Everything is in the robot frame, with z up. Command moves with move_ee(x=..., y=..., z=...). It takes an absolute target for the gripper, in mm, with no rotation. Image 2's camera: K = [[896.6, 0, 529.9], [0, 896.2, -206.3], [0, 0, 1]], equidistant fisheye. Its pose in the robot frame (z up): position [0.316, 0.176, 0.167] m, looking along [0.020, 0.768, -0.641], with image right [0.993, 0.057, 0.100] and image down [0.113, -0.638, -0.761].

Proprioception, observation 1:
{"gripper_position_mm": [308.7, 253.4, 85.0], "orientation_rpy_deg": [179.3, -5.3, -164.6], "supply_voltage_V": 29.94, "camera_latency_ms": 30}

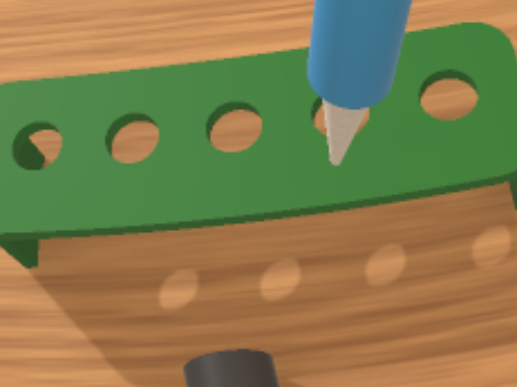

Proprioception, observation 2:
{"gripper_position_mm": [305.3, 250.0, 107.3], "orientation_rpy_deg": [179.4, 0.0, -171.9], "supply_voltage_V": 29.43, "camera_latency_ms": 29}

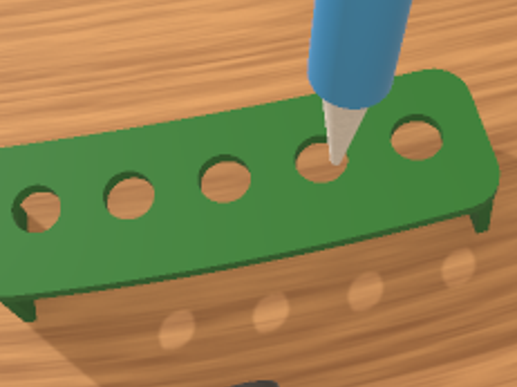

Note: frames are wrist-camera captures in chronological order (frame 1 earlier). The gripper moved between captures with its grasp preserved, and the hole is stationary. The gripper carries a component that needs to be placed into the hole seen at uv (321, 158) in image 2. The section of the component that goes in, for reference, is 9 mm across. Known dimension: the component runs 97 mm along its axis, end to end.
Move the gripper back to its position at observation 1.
move_ee(x=308.7, y=253.4, z=85.0)
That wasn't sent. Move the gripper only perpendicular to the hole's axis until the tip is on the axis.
move_ee(x=297.6, y=263.2, z=107.3)
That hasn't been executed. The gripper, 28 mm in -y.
move_ee(x=305.3, y=222.0, z=107.3)
